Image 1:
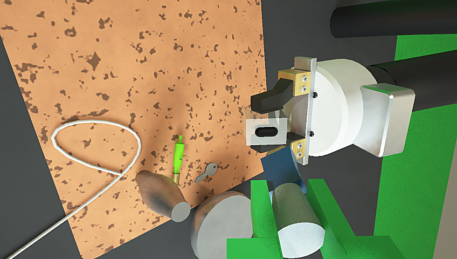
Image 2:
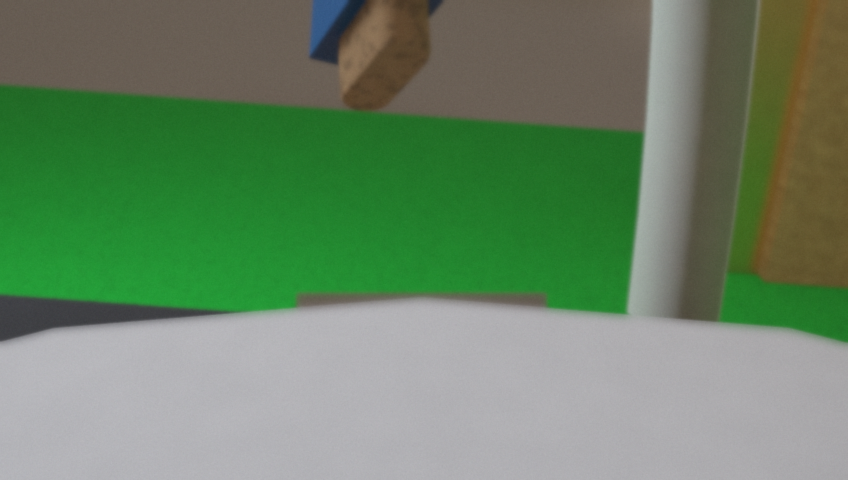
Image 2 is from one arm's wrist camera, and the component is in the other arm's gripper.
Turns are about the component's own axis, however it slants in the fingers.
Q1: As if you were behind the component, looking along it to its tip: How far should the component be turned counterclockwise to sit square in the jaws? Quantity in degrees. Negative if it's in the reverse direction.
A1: -28
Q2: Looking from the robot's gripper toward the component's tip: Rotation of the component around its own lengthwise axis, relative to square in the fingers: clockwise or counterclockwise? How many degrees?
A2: Counterclockwise, 28°
